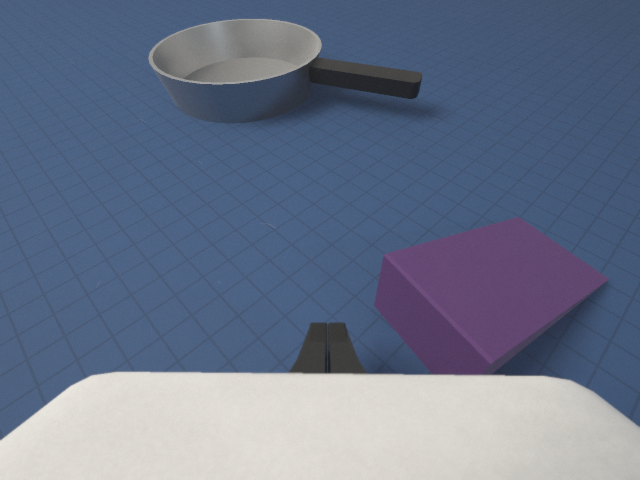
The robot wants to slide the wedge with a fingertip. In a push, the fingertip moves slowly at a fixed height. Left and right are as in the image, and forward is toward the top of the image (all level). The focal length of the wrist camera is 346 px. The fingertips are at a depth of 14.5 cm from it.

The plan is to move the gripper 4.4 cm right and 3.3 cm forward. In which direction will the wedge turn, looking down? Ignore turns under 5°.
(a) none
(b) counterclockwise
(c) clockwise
c

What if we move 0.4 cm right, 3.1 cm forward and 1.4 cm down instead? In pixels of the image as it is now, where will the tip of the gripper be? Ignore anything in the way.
(333, 291)
